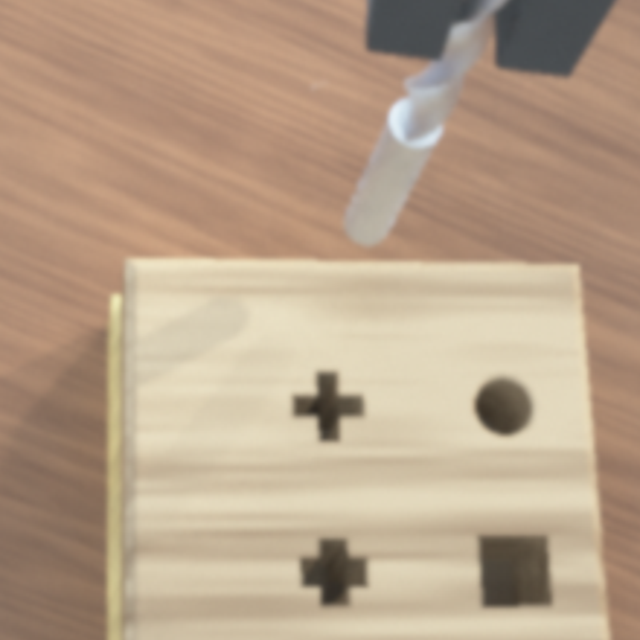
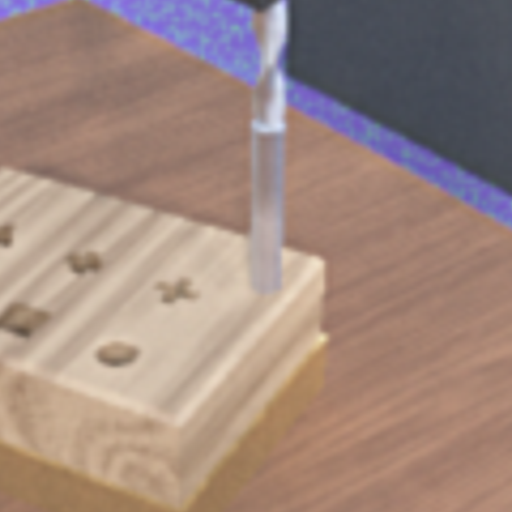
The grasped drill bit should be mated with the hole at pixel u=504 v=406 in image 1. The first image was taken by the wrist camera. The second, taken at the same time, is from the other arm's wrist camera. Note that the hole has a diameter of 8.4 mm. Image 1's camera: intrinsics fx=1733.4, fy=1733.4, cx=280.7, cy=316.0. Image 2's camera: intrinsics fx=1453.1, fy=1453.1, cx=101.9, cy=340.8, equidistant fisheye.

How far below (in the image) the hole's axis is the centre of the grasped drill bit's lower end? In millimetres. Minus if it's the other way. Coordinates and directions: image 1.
-22.2
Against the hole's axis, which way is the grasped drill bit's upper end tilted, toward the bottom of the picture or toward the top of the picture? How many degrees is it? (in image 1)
1 degree down
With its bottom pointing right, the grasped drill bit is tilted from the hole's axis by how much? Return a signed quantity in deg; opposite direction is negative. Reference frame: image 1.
0
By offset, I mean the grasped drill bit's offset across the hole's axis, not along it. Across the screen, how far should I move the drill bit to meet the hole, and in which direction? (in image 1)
21.1 mm to the right
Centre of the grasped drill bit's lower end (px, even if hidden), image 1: (365, 225)
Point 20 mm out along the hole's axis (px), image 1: (541, 367)
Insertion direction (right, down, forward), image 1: [-0.12, 0.30, 0.95]
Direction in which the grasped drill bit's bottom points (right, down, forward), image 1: [-0.12, 0.28, 0.95]
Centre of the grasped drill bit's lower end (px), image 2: (265, 288)
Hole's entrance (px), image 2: (116, 352)
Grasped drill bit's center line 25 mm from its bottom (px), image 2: (267, 178)
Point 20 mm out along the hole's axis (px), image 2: (113, 268)
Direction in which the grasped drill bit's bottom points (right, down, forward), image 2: [0.05, 0.82, 0.58]
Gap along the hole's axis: 10.9 mm
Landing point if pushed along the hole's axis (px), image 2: (263, 332)
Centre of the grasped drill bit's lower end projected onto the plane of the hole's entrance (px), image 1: (353, 251)
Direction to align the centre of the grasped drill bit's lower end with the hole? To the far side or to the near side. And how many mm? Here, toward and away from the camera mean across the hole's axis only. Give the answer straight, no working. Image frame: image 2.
7.1 mm to the near side
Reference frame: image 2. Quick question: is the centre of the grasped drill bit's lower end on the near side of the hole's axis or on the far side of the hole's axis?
Far side
